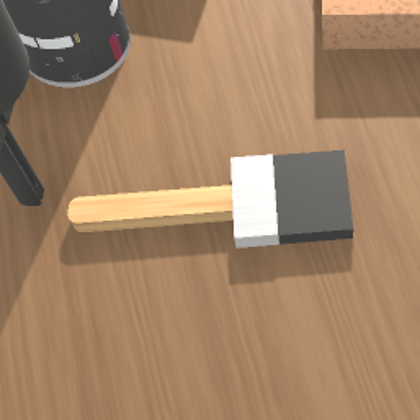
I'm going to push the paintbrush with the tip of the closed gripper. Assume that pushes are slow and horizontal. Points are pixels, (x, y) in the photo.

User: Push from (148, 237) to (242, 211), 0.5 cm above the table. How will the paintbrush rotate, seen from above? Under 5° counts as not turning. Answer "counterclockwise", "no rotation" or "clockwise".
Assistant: no rotation
